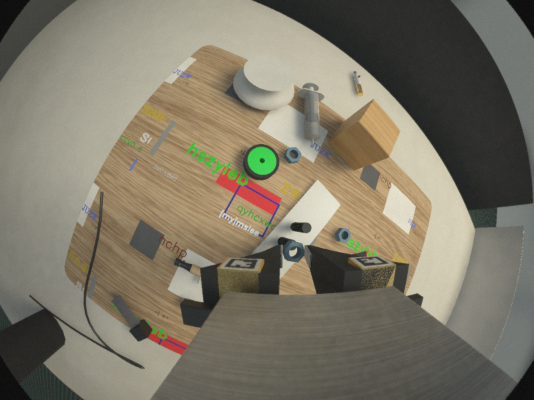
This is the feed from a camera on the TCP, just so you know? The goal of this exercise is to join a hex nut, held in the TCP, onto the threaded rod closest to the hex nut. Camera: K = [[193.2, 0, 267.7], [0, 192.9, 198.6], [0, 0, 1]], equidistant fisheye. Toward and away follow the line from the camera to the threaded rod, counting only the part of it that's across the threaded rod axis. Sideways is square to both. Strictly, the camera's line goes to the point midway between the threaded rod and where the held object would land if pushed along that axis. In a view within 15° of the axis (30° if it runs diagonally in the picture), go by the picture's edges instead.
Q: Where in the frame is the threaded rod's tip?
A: (292, 245)
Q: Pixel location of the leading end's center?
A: (291, 250)
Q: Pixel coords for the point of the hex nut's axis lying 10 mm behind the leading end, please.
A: (295, 252)
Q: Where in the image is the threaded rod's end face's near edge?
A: (287, 243)
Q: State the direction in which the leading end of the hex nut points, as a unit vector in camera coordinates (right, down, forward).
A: [-0.25, 0.08, 0.97]
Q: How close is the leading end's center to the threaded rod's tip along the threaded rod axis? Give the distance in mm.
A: Can't tell exactly from this far: roughly 0 to 19 mm. A closer look would help.
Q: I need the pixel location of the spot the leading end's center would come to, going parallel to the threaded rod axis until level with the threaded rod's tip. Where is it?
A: (288, 249)
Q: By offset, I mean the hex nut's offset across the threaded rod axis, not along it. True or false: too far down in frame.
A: True
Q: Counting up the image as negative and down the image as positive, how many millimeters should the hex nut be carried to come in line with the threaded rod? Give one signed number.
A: -5 mm
